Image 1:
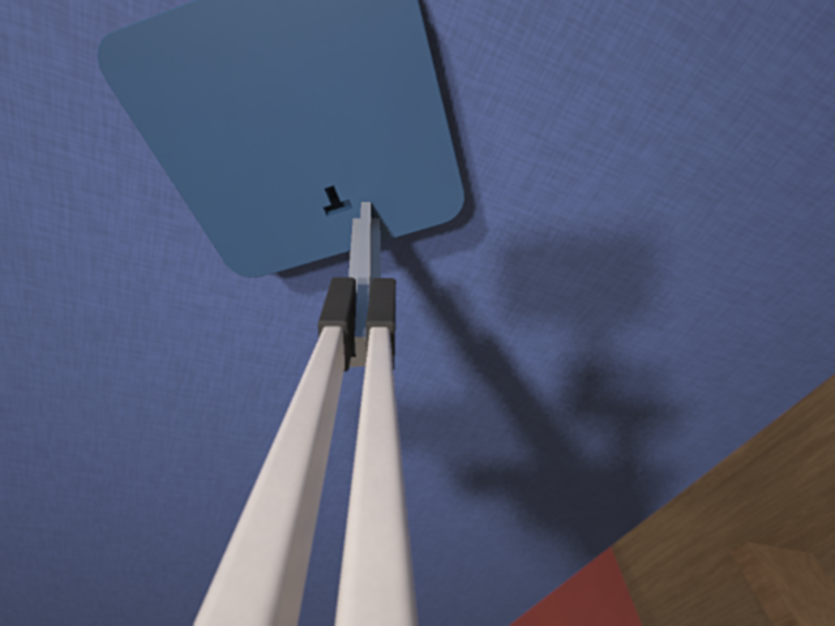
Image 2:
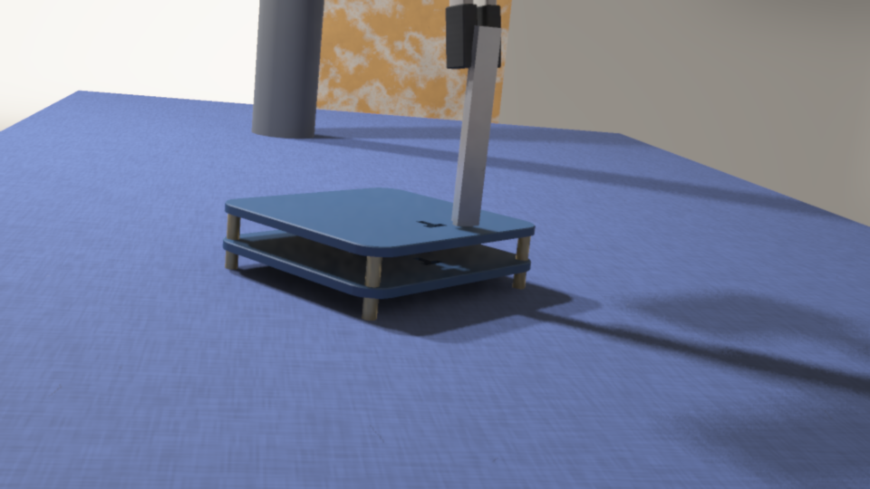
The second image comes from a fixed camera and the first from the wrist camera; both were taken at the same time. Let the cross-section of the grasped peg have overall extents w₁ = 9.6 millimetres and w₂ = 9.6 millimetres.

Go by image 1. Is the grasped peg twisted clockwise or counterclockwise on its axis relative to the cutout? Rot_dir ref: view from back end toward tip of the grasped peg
clockwise

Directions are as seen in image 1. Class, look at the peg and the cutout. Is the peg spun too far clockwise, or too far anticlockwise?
clockwise

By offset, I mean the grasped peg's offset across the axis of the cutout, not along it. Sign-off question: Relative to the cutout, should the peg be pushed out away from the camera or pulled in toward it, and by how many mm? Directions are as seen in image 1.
In toward the camera, 3.3 mm

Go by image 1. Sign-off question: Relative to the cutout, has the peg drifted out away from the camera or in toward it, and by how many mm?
Out away from the camera, 3.3 mm

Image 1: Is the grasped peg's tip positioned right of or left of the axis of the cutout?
right

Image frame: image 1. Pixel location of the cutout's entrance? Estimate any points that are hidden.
(334, 199)

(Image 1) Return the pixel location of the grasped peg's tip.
(366, 214)

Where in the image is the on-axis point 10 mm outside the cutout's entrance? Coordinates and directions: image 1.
(332, 212)

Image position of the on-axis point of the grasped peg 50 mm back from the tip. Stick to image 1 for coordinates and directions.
(364, 296)

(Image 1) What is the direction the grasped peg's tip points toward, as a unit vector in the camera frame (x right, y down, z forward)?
[-0.07, -0.62, 0.78]

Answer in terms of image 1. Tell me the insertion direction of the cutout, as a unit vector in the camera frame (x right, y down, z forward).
[-0.07, -0.61, 0.79]

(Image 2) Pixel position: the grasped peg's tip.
(461, 223)

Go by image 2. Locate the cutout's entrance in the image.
(429, 223)

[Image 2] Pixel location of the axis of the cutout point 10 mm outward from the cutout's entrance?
(431, 197)

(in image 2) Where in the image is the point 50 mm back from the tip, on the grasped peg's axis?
(476, 89)

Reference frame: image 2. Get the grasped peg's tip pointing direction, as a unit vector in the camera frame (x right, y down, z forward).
[-0.10, 0.97, 0.21]

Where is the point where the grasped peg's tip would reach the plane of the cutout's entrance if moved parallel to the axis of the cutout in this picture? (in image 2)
(461, 226)

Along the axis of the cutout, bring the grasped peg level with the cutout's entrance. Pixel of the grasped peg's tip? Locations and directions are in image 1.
(366, 212)

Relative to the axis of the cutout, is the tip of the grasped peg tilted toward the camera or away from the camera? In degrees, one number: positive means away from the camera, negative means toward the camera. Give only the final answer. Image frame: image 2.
0

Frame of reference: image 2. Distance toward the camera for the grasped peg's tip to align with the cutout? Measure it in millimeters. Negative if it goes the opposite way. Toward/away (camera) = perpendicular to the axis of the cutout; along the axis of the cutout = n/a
1.5

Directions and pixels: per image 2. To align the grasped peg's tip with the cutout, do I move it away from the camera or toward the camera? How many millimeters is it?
toward, 1.5 mm
